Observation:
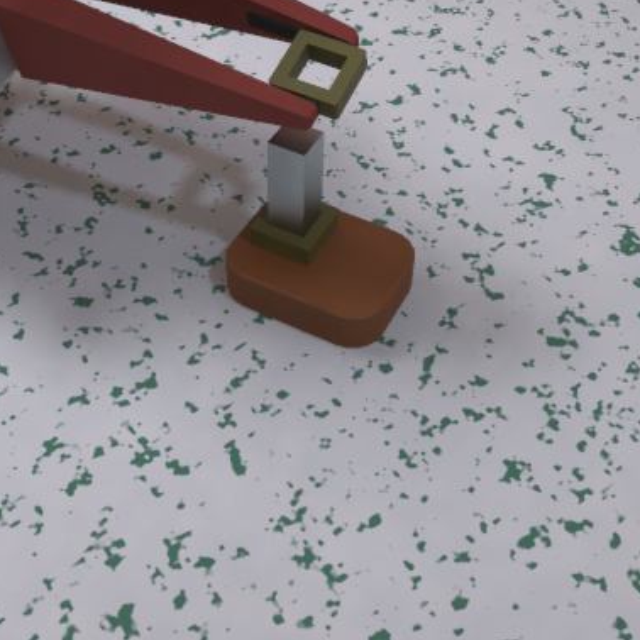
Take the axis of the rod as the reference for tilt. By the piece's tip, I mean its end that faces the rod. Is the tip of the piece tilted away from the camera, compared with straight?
Yes
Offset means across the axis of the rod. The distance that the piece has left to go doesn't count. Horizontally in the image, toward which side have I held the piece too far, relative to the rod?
The right.
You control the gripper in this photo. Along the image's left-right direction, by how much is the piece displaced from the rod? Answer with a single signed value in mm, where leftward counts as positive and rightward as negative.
-6.1 mm
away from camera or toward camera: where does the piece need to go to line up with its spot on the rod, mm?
toward camera, 3.3 mm
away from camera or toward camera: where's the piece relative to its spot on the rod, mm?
away from camera, 3.3 mm
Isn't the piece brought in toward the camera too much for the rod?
No
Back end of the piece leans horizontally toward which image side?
Left
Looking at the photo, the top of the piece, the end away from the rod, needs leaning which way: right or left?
right
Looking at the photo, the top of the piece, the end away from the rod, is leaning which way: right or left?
left
